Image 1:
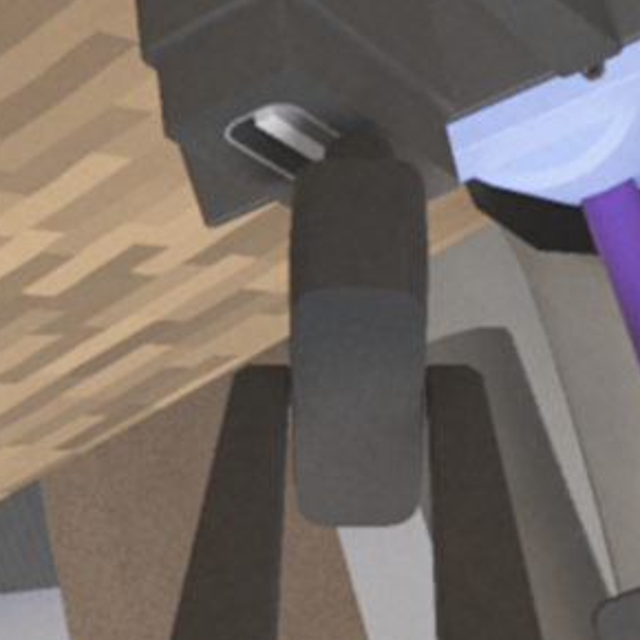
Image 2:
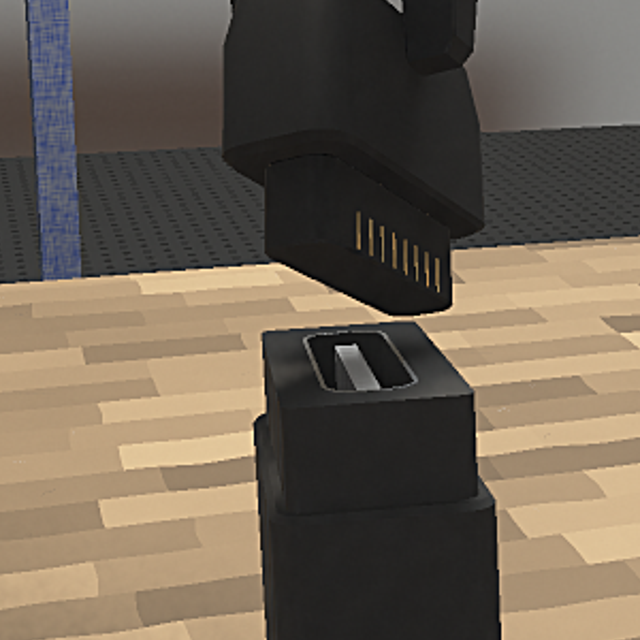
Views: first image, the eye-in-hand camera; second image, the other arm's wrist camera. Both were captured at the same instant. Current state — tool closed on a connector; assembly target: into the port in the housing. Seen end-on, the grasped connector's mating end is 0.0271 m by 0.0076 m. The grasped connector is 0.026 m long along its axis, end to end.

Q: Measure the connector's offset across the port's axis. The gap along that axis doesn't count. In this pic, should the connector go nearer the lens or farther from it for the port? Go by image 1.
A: Nearer

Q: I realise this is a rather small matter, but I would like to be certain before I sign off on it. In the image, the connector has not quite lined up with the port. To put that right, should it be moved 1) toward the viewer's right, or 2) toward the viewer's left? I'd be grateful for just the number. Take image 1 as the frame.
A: 2

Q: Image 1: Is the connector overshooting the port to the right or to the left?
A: right

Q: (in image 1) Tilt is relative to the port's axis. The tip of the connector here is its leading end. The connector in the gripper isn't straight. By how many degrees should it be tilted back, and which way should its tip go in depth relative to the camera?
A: 25°, tip toward the camera

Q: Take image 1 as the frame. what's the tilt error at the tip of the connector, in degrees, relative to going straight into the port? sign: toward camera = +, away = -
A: -25°

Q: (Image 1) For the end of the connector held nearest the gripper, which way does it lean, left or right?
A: left

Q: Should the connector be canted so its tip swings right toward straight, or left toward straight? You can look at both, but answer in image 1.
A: Left

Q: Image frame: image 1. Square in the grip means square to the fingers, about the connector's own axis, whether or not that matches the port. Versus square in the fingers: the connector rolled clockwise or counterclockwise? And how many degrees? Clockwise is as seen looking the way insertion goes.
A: 0°

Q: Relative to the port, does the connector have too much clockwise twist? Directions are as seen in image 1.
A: Yes.

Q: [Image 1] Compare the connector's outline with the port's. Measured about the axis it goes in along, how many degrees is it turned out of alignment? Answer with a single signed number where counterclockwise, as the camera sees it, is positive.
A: -34 degrees
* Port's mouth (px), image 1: [321, 160]
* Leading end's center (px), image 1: [358, 235]
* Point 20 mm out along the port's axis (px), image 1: [352, 329]
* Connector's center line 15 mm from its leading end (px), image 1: [358, 331]
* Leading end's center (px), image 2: [364, 282]
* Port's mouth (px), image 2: [356, 358]
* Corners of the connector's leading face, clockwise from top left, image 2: [254, 252], [328, 238], [461, 309], [394, 320]
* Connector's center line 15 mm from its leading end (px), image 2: [361, 137]
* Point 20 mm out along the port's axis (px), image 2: [345, 156]
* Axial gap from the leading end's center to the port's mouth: 8 mm
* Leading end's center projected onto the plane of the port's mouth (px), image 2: [368, 366]
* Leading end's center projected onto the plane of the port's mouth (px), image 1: [346, 170]
